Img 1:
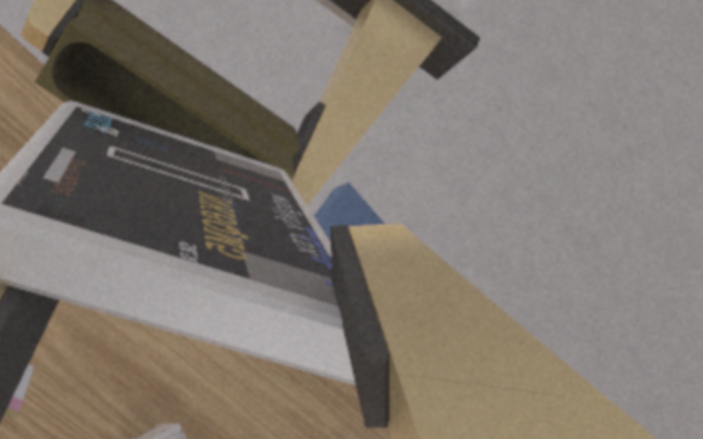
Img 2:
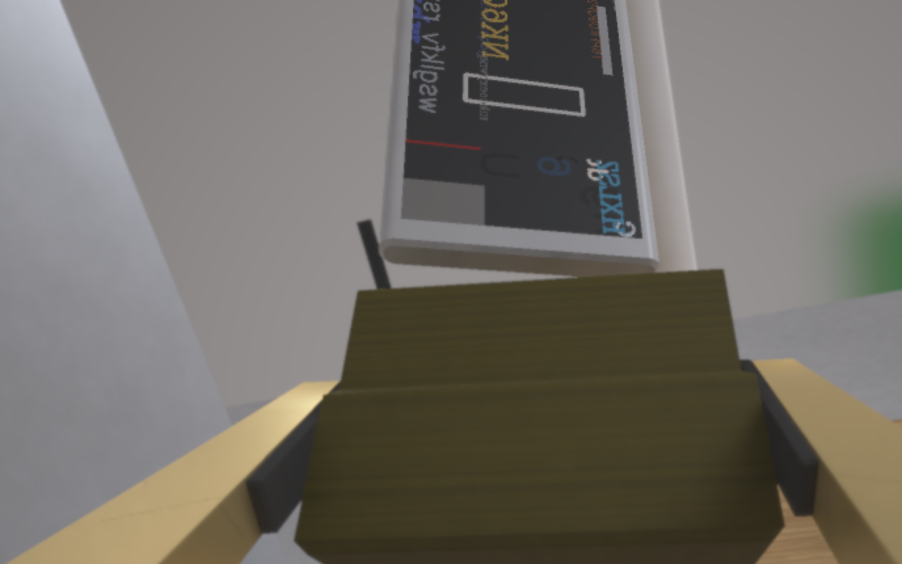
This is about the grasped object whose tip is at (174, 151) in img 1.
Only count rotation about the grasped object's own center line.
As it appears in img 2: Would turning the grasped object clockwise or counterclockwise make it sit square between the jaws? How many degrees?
Clockwise, 22.9°
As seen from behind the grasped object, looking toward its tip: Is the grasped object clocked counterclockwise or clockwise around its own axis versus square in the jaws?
Clockwise
